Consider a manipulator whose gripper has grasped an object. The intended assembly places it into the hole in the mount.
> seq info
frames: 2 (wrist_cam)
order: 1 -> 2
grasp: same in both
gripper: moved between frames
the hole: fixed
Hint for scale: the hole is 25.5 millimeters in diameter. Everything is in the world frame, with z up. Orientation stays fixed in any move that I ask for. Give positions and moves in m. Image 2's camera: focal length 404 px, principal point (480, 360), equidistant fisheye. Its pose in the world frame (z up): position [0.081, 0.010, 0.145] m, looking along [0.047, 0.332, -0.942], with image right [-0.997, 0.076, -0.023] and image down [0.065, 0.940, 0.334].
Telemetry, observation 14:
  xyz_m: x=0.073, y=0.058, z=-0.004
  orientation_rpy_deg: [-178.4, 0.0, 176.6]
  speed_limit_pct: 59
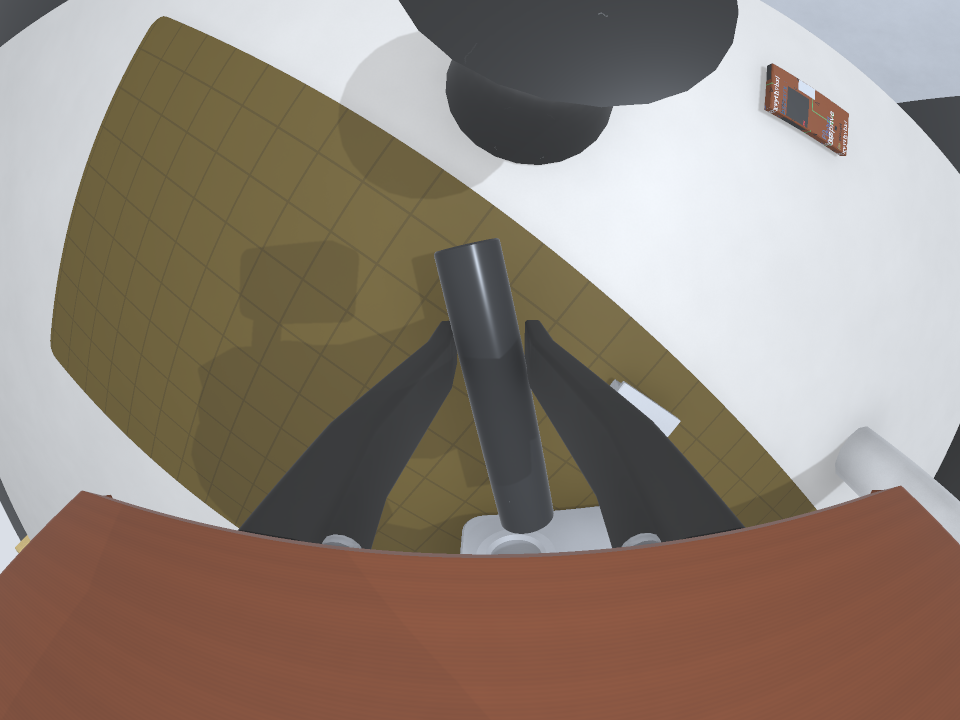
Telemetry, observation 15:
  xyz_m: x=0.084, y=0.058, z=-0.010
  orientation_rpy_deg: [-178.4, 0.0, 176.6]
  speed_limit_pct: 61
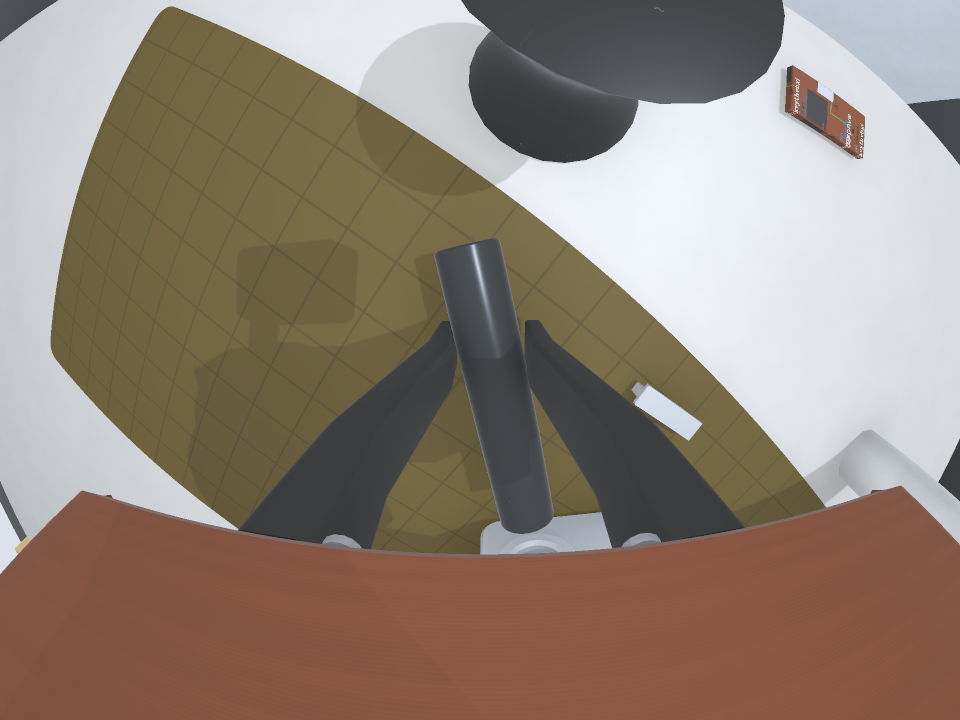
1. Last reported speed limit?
61%
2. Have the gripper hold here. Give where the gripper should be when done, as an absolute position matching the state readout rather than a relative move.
x=0.084, y=0.058, z=-0.010
